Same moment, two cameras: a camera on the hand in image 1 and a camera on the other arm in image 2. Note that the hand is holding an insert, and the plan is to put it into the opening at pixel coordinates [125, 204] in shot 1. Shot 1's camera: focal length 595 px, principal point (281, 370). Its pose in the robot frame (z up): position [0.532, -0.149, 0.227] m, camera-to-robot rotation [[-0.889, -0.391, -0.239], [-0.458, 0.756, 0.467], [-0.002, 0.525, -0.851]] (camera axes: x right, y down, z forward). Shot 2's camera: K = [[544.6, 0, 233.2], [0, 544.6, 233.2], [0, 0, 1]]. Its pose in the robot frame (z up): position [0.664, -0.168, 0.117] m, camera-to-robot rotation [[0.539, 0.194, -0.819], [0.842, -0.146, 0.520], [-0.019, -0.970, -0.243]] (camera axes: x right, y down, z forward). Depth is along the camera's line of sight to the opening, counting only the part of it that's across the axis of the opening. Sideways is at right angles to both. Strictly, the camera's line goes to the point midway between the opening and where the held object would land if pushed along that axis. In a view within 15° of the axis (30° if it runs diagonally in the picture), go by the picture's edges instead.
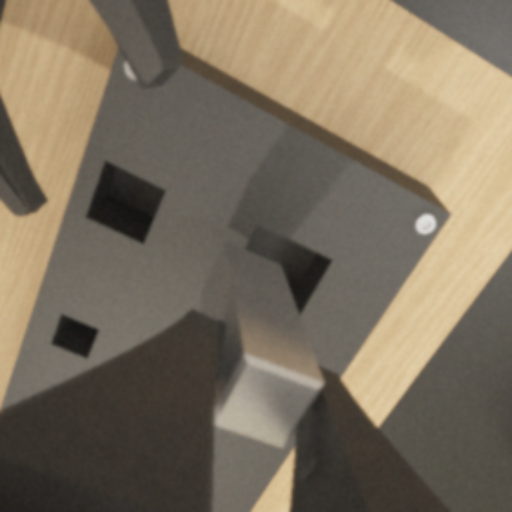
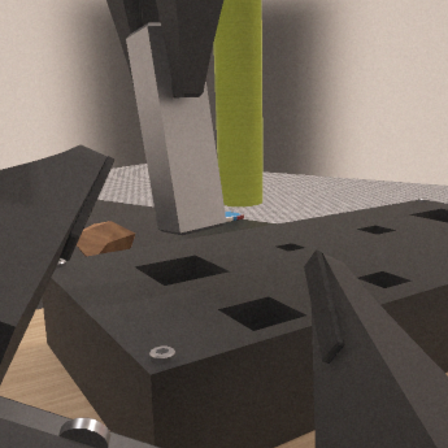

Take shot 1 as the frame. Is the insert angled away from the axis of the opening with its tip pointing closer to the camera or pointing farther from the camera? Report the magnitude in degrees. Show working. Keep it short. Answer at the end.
Tip at (239, 277)
50 mm back along its center line: (259, 374)
If it were straight, that would be at (224, 376)
The difference has a component of 14.0 px closer to the camera
At about 4.34 px/mm, that's 14.0 / 4.34 = 3.2 mm
Its rear end leans asin(3.2 / 50) = 4° that way, so its tip points farther from the camera
Final answer: farther, 4°
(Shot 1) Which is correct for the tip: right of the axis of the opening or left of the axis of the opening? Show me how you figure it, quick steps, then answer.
Tip at (239, 277), opening at (125, 204)
Gap along the axis ≈ 16.7 mm
Pushed straight in, it lands at (243, 255)
Its miss has a component of 129.0 px right
Scale that way ≈ 3.58 px/mm
Offset = 129.0 / 3.58 = 36.0 mm
Final answer: right
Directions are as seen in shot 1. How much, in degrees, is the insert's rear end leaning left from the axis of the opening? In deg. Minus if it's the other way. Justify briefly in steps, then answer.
Tip at (239, 277)
50 mm back along its center line: (259, 374)
If it were straight, that would be at (224, 376)
The difference has a component of 30.0 px right
At about 4.95 px/mm, that's 30.0 / 4.95 = 6.1 mm
Its rear end leans asin(6.1 / 50) = 7° that way, so its tip points left
Final answer: -7
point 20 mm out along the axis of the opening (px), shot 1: (107, 226)
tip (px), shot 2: (192, 229)
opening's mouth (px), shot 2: (261, 312)
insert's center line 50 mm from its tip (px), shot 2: (166, 68)
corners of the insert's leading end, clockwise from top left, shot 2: (162, 232), (200, 223), (222, 226), (182, 235)
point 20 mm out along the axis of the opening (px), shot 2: (261, 241)
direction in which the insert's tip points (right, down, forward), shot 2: [0.14, 0.97, 0.18]
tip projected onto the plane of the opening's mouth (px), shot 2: (194, 278)
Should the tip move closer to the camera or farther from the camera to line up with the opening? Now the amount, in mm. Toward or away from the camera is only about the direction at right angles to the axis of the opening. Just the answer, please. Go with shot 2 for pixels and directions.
closer, 30.1 mm
